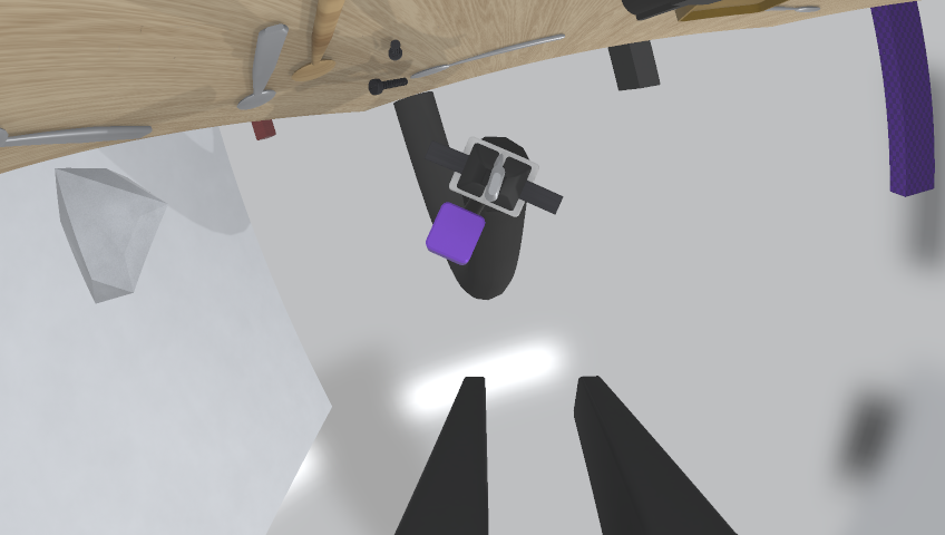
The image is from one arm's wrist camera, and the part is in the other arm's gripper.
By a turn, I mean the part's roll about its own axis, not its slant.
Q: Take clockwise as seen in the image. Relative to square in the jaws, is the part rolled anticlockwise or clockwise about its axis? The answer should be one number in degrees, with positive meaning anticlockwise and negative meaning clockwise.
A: 6.1

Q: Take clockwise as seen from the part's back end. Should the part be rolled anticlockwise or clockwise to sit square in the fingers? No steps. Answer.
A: anticlockwise
